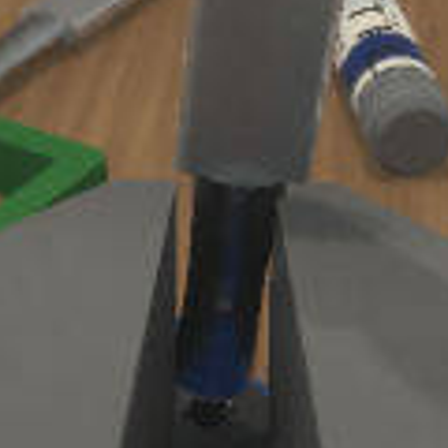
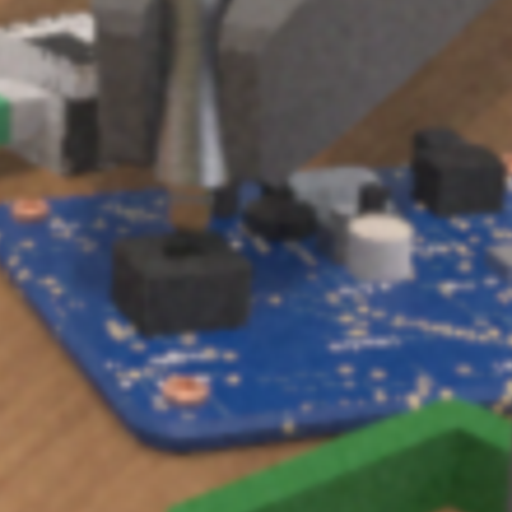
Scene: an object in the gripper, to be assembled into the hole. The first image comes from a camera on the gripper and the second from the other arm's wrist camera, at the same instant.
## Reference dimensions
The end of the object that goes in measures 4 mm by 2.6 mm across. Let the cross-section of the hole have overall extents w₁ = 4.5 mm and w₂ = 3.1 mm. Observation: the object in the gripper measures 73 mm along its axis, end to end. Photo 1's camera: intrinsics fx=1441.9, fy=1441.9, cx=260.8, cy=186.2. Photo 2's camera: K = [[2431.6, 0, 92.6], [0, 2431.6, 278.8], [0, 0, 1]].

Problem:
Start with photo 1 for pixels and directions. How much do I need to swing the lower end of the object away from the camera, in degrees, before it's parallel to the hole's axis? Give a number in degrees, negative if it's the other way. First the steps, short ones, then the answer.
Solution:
Lower end at (205, 416)
30 mm back along its center line: (245, 142)
If it were straight, that would be at (207, 102)
The difference has a component of 33.1 px toward the camera
At about 6.92 px/mm, that's 33.1 / 6.92 = 4.8 mm
Its tail end leans asin(4.8 / 30) = 9° that way, so its lower end points away from the camera
=> -9
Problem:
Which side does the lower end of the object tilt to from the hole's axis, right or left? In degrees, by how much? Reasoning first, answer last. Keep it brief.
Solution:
Lower end at (205, 416)
30 mm back along its center line: (245, 142)
If it were straight, that would be at (207, 102)
The difference has a component of 38.2 px right
At about 14.0 px/mm, that's 38.2 / 14.0 = 2.7 mm
Its tail end leans asin(2.7 / 30) = 5° that way, so its lower end points left
=> left, 5°
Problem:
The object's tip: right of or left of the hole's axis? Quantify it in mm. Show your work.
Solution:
Lower end at (205, 416), hole at (211, 411)
Gap along the axis ≈ 0.8 mm
Pushed straight in, it lands at (205, 424)
Its miss has a component of 5.5 px left
Scale that way ≈ 11.84 px/mm
Offset = 5.5 / 11.84 = 0.5 mm
=> left, 0.5 mm
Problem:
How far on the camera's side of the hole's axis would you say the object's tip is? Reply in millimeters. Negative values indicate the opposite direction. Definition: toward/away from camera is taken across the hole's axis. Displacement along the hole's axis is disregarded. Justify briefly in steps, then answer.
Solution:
Photo 1: lower end at (205, 416), hole at (211, 411)
Photo 2: lower end at (192, 237), hole at (182, 250)
Let g be the gap along the axis, d the offset away from photo 1's camera, and s the offset to the right in photo 1
s ≈ -0.5 mm
In photo 1 it looks -0.5 mm out along the axis: 0.75 g + 0.66 d = -0.5
In photo 2 it looks 1.3 mm out along the axis: 0.93 g - 0.37 d + 0.1 s = 1.3
Solving: g = 0.8 mm, d = -1.7 mm
=> 1.7
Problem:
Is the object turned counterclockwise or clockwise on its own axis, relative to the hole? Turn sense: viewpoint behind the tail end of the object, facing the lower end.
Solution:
clockwise
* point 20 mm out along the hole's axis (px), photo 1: (212, 214)
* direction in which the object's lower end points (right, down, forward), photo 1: [-0.12, 0.75, 0.65]
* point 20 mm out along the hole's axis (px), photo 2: (193, 44)
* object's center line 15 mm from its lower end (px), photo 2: (193, 77)
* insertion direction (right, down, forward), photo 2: [-0.04, 0.92, 0.39]
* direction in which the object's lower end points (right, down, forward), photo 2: [0.00, 0.98, 0.22]
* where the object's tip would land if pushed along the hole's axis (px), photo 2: (192, 245)
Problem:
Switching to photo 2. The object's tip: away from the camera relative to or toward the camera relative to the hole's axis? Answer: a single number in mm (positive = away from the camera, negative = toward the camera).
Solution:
1.4
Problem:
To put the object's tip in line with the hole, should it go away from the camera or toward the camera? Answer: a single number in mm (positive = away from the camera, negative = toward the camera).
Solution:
-1.4
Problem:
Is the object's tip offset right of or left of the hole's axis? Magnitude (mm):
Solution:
right, 0.9 mm
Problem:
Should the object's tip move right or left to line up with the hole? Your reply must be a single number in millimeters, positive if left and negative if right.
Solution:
0.9
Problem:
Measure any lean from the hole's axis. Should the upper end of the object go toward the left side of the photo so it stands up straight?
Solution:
No
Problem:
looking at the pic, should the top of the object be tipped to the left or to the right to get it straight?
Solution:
right
